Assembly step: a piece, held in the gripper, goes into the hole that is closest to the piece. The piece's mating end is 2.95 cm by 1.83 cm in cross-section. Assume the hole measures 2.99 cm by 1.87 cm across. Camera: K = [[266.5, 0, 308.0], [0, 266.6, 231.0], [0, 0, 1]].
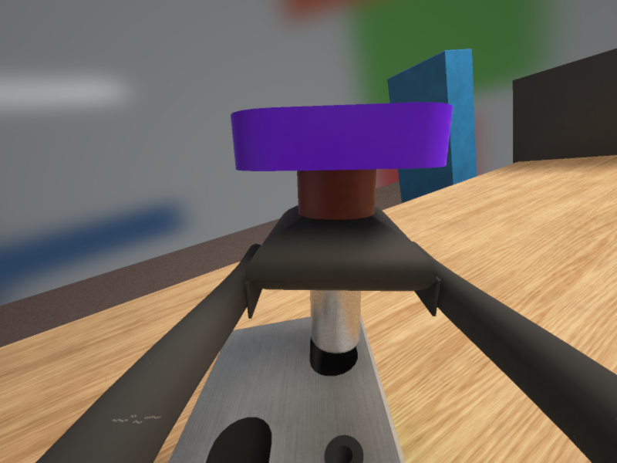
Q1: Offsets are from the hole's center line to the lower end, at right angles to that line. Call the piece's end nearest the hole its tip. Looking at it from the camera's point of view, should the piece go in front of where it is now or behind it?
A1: front
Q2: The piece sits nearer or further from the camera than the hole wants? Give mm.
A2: Further, 1.3 mm.
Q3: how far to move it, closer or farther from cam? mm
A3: closer, 1.3 mm
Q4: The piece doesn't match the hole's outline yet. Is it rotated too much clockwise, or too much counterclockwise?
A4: It's rotated too much clockwise.
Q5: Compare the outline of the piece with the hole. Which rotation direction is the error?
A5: Clockwise
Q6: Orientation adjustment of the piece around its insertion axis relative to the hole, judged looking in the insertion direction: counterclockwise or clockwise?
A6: counterclockwise
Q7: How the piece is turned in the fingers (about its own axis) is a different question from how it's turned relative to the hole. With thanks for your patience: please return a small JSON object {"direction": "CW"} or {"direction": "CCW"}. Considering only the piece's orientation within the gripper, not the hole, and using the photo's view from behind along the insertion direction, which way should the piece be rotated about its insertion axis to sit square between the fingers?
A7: {"direction": "CCW"}
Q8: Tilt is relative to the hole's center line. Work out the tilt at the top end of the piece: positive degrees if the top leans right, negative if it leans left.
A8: +11°
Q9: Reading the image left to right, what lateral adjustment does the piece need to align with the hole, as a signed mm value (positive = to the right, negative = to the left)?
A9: -2.4 mm
